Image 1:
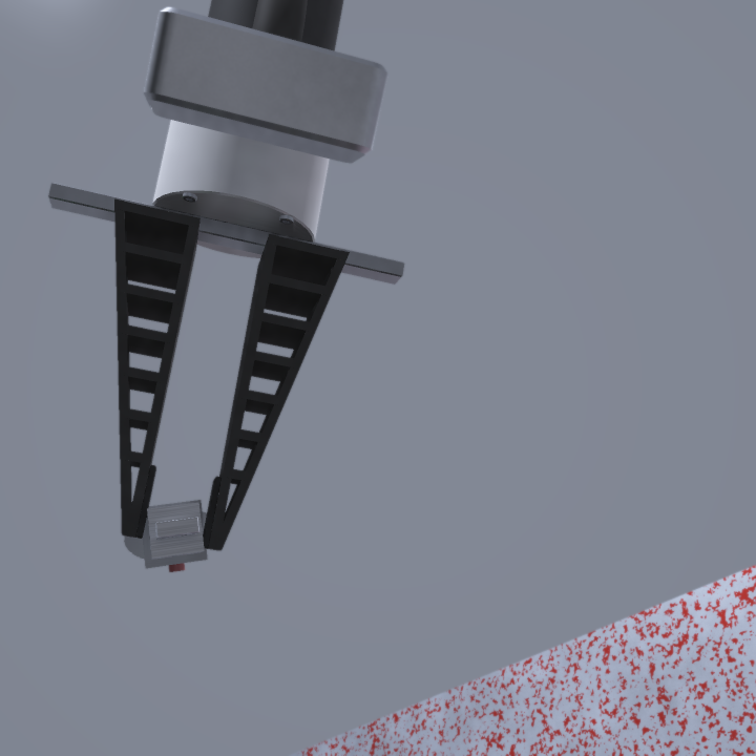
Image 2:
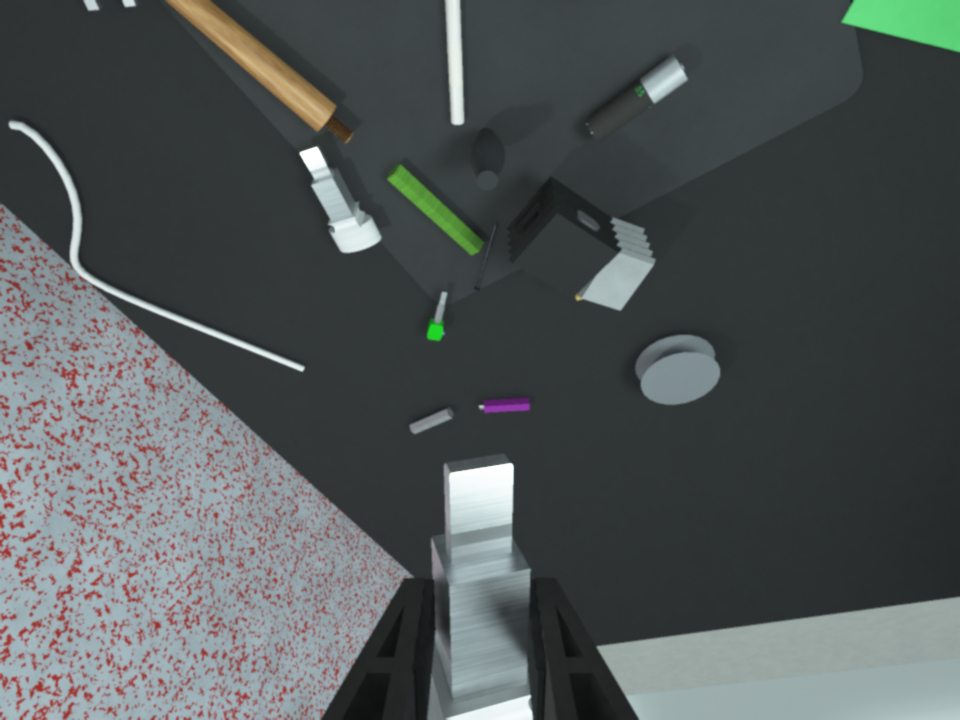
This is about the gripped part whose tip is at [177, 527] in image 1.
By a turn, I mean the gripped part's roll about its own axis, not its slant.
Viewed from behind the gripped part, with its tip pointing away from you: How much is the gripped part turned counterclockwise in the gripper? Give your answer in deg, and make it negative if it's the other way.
-17.1
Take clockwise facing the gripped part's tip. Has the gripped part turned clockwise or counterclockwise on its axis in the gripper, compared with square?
counterclockwise
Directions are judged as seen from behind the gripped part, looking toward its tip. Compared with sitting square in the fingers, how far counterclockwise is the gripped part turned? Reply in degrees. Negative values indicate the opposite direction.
-17.1
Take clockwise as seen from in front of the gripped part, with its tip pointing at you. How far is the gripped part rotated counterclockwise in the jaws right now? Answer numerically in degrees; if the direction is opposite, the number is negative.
17.1
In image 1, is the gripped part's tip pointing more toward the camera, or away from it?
toward
